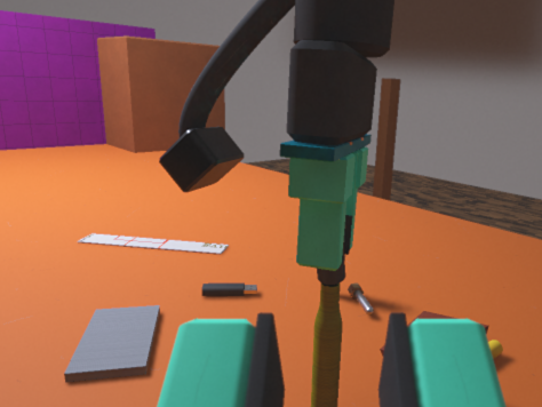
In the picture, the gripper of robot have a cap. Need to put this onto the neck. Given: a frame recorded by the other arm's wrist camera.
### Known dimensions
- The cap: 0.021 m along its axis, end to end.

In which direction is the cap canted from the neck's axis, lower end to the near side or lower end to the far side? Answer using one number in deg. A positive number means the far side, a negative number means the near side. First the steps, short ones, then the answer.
If it were straight, the cap would be seen about 66° from end-on
It's seen about 56° from end-on
Its tail end leans 66 - 56 = 10° to the near side, so its lower end points to the far side
Final answer: 10
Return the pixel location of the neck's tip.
(330, 282)
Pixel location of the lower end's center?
(331, 276)
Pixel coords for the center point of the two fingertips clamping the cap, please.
(325, 256)
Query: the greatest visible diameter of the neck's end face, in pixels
19 px
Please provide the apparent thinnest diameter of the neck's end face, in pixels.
8 px
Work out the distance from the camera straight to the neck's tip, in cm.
26.4 cm
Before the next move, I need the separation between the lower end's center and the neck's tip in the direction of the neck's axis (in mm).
3.4 mm
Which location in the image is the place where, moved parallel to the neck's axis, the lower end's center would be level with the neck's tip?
(331, 282)
